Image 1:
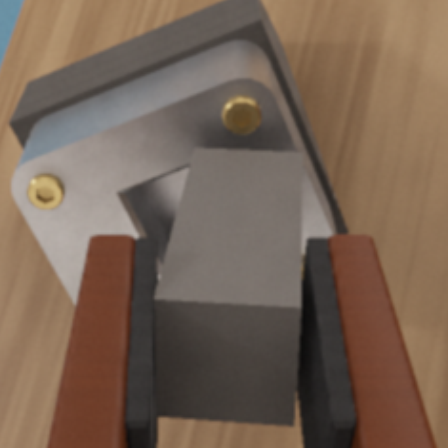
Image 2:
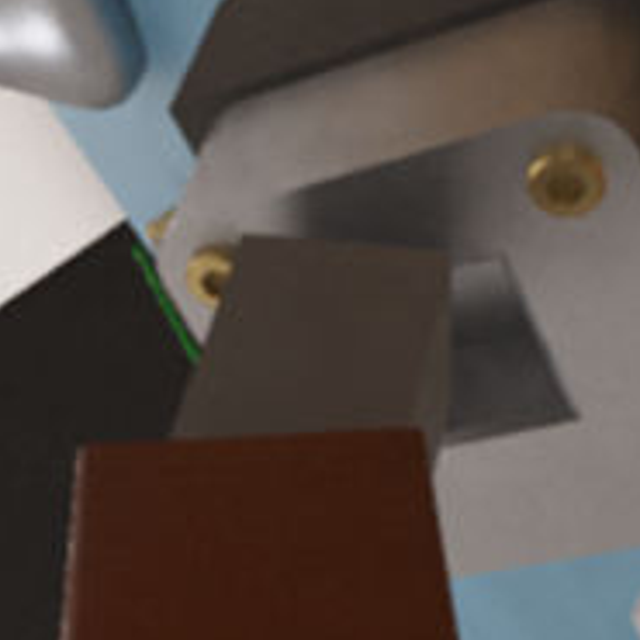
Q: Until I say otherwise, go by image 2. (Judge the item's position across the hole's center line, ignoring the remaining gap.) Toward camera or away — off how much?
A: 7.0 mm toward the camera.
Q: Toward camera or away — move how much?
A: 7.0 mm away from the camera.
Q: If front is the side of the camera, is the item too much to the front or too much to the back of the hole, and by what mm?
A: Too much to the front, 7.0 mm.
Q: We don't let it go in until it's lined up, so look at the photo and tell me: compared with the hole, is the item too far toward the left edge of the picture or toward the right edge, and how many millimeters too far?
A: Toward the left edge, 8.0 mm
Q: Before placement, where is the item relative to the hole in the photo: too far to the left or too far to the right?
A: It's too far to the left.
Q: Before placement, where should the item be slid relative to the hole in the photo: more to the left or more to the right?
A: It should be slid more to the right.
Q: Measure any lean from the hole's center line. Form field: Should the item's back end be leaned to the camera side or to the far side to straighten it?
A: The back end should be leaned 6° to the camera side.
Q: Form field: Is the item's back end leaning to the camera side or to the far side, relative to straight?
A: The back end leans 6° to the far side.
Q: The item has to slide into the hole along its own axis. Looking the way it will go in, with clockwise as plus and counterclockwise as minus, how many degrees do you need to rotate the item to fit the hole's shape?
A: -23°
